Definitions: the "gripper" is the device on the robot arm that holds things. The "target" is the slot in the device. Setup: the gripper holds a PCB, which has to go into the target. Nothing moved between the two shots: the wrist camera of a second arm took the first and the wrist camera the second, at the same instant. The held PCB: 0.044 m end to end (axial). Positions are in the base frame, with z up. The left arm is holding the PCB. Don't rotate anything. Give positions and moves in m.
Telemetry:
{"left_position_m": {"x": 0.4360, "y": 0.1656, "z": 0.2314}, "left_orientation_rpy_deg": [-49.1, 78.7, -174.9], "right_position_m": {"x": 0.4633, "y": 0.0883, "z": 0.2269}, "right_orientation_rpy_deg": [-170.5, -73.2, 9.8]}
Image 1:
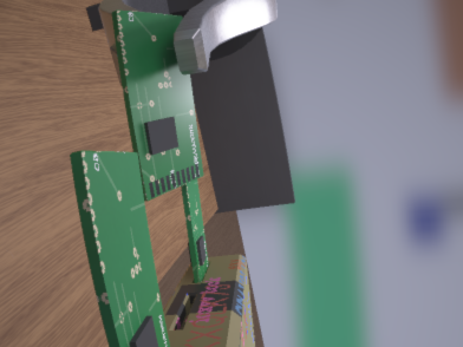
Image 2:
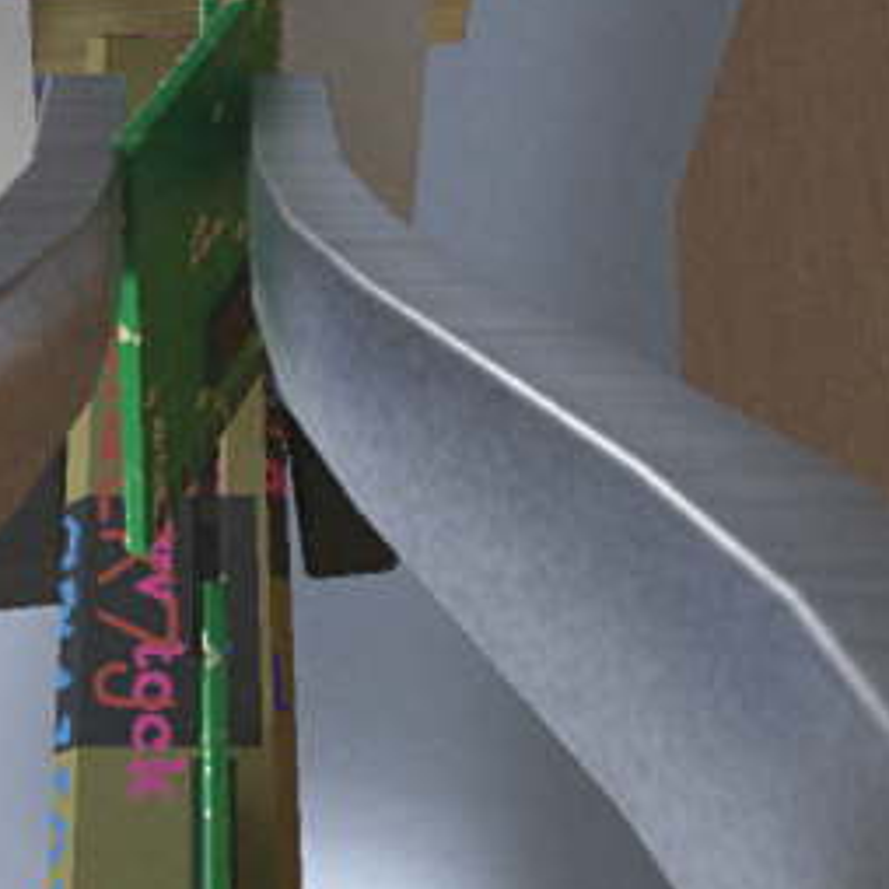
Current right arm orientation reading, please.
[-170.5, -73.2, 9.8]
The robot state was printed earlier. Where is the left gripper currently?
{"x": 0.4360, "y": 0.1656, "z": 0.2314}
